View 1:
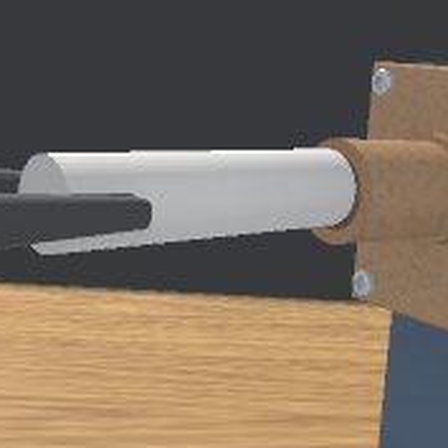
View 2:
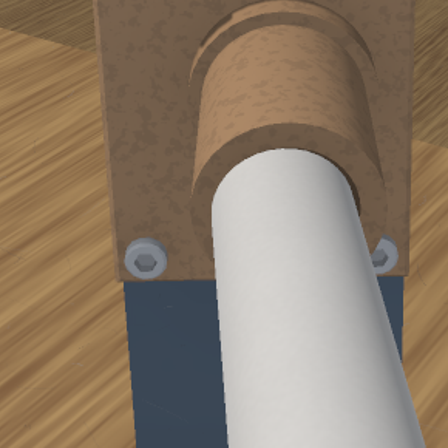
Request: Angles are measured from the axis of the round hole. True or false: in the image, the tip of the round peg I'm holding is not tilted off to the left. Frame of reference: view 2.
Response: False
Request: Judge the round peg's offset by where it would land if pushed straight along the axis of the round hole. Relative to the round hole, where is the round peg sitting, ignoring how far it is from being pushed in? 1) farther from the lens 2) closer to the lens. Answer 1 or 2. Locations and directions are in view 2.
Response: 2
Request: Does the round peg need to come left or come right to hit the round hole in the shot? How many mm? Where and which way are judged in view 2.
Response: Right, 0.7 mm
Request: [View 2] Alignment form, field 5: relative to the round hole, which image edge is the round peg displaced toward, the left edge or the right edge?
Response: Left edge
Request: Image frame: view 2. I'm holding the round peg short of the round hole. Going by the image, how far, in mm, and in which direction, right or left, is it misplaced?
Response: 0.7 mm, left
